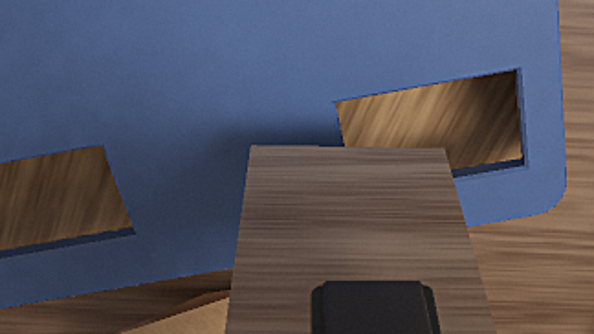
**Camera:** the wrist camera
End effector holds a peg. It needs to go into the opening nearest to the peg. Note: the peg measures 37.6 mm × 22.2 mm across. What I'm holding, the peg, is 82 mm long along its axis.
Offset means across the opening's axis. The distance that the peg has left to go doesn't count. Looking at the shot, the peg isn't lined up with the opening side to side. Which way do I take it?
Right
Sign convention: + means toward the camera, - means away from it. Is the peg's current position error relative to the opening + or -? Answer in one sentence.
The error is -.
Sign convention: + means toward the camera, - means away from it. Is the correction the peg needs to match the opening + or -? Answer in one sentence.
The correction is +.
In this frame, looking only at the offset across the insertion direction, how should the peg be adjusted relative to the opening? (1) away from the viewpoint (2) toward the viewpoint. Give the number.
2
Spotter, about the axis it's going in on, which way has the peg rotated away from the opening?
Clockwise
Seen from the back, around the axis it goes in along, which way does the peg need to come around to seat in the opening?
Counterclockwise
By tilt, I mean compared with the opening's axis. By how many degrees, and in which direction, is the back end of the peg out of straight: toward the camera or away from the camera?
2°, toward the camera
